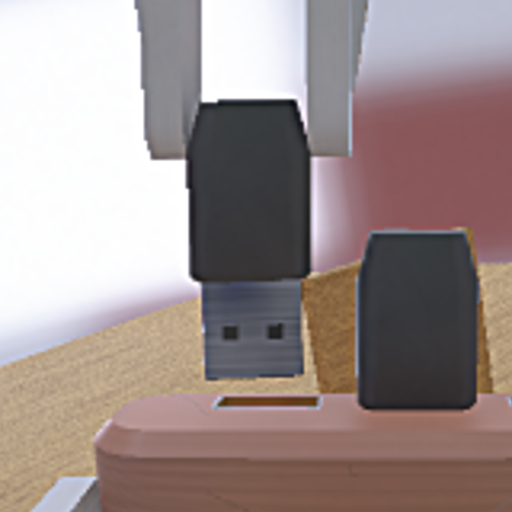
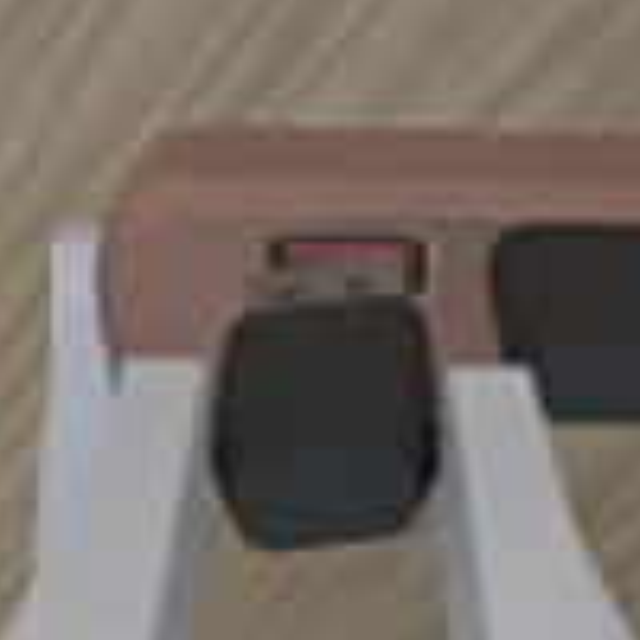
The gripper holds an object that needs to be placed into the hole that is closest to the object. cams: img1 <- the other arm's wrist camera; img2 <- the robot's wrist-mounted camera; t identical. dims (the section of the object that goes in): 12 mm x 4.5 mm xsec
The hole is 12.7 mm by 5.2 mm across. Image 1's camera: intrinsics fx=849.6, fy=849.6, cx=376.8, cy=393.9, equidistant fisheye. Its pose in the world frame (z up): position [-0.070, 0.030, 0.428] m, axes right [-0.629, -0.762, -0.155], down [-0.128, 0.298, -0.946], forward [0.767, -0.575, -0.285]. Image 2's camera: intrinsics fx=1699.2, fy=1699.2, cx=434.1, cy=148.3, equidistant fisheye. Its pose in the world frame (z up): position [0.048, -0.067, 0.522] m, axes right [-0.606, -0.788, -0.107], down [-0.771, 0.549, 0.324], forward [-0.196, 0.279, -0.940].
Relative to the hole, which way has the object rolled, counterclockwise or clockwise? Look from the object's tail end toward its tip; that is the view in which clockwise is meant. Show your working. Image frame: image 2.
Across its tip, its midline runs from [252, 298] to [405, 277]
Matched to the hole, that would run from [251, 286] to [406, 289]
So it's rolled about 9° counterclockwise
Final answer: Counterclockwise

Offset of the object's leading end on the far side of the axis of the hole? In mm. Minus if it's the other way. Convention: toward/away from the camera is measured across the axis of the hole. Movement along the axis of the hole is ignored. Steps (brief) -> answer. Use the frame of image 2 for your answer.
Image 2: tip at [329, 288], hole at [348, 266]
Image 1: tip at [254, 374], hole at [267, 403]
Let g be the gap along the axis, d the offset away from image 2's camera, and s the offset to the right in image 2
s ≈ -1.5 mm
In image 2 it looks 1.7 mm out along the axis: 0.37 g + 0.93 d + 0.01 s = 1.7
In image 1 it looks 3.6 mm out along the axis: 0.96 g - 0.27 d - 0.04 s = 3.6
Solving: g = 3.8 mm, d = 0.3 mm
Final answer: 0.3

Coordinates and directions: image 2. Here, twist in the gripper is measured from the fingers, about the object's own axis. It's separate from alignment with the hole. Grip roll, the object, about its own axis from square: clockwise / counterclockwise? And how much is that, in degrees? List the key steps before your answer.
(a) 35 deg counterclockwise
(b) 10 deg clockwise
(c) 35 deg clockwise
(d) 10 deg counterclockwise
Across its tip, its midline runs from [252, 298] to [405, 277]
Square in the fingers, that would run from [251, 285] to [406, 290]
So it's rolled about 10° counterclockwise
Final answer: d

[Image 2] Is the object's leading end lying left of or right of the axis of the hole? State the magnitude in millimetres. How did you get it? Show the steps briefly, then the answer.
Tip at [329, 288], hole at [348, 266]
Gap along the axis ≈ 3.7 mm
Pushed straight in, it lands at [329, 269]
Its miss has a component of 19.4 px left
Scale that way ≈ 12.59 px/mm
Offset = 19.4 / 12.59 = 1.5 mm
Final answer: Left, 1.5 mm
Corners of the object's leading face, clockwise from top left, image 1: [205, 372], [301, 368], [304, 376], [204, 381]
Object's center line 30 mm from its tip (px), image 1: [248, 126]
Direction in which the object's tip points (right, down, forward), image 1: [0.00, 0.96, 0.27]
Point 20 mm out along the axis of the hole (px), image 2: [349, 374]
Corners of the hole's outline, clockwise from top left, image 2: [269, 234], [429, 237], [427, 297], [269, 294]
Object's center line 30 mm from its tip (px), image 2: [324, 476]
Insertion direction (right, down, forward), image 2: [-0.05, -0.31, 0.95]
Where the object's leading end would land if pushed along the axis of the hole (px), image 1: [255, 403]
